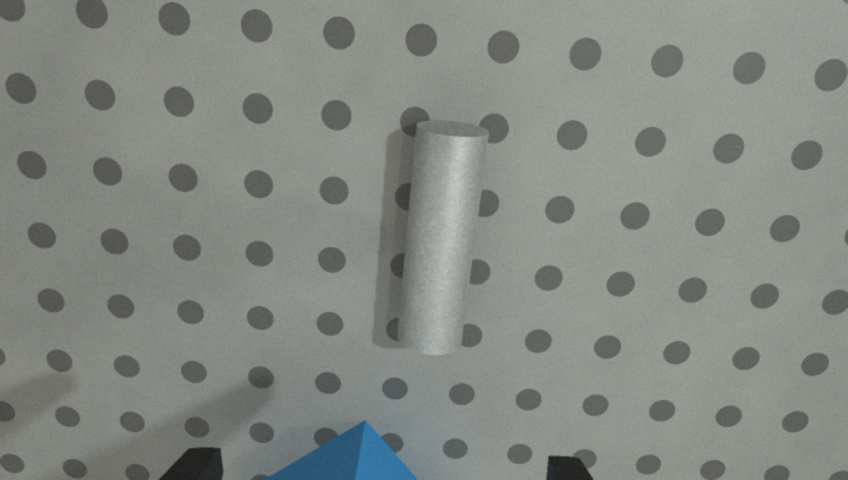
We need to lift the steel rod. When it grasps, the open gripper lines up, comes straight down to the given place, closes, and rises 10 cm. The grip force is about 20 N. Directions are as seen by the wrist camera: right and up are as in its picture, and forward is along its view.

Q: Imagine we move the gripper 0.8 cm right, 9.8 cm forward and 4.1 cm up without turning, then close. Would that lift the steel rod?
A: No.

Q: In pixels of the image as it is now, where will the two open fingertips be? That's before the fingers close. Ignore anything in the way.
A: (330, 248) and (517, 252)

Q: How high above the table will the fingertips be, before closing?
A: 2.0 cm

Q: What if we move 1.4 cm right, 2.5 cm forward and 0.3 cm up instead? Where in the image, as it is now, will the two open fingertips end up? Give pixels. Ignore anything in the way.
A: (310, 412) and (584, 418)

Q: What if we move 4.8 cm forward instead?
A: (275, 402) and (514, 407)
